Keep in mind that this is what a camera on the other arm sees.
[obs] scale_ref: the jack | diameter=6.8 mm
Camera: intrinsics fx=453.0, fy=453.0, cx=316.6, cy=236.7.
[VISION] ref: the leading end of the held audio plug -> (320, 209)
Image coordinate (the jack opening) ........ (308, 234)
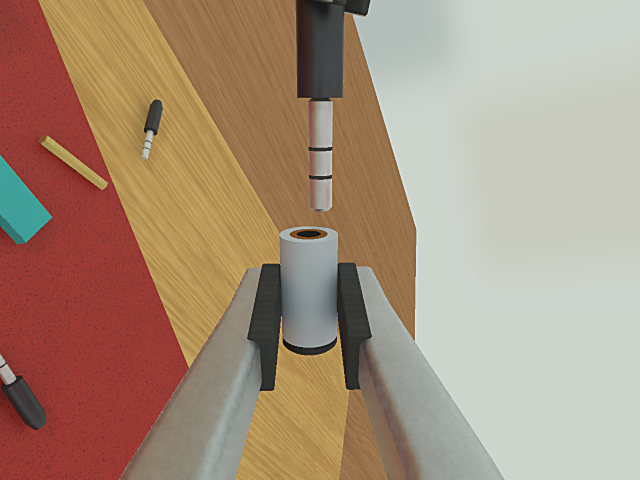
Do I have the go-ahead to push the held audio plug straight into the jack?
Not yet. Move the held audio plug 0.0034 m left and 0.0017 m to the near side. Then push it straight in.

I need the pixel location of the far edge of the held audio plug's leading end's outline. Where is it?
(320, 208)

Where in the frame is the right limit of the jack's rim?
(320, 233)

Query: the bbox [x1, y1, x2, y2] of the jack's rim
[296, 230, 320, 237]

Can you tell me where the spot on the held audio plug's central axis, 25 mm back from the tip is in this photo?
(320, 117)

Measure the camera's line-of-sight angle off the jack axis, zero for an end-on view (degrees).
74°

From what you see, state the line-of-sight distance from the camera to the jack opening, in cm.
12.7 cm

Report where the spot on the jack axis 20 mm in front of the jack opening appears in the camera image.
(307, 162)

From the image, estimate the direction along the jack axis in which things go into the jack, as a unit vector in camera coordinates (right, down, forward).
[0.00, 0.96, 0.28]

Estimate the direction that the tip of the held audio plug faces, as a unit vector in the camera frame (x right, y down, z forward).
[0.00, 0.96, 0.28]

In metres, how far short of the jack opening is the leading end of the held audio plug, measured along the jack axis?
0.0065 m

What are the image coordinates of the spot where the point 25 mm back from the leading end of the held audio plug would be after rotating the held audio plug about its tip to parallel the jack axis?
(320, 117)

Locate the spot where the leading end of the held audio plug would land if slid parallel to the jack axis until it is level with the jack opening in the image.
(320, 232)

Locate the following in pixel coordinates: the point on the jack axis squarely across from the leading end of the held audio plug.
(308, 211)
